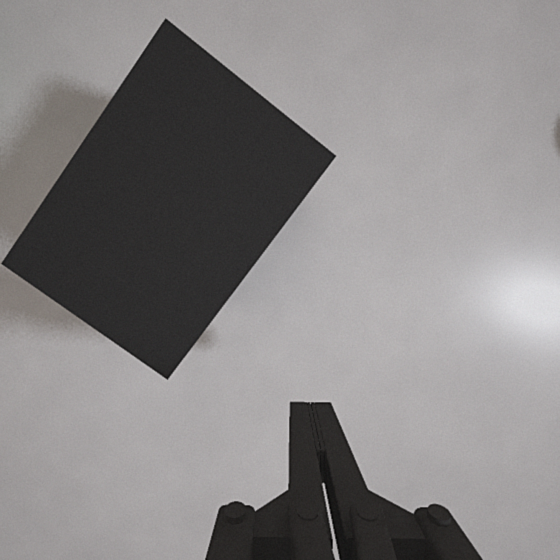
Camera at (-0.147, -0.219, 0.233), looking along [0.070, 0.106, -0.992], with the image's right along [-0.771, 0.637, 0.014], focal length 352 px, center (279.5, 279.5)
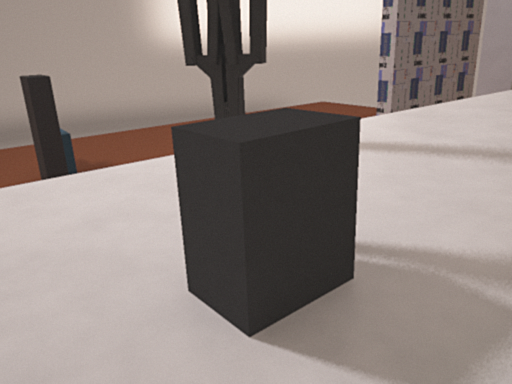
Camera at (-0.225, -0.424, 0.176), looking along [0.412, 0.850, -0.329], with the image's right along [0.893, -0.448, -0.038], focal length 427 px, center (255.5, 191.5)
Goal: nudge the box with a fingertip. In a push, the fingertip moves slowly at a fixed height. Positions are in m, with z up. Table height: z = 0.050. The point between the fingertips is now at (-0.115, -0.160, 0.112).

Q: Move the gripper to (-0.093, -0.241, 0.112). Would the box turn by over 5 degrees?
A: Yes

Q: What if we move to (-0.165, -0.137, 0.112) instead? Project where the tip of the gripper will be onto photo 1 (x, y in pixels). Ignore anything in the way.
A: (457, 378)

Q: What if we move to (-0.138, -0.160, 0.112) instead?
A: (358, 377)
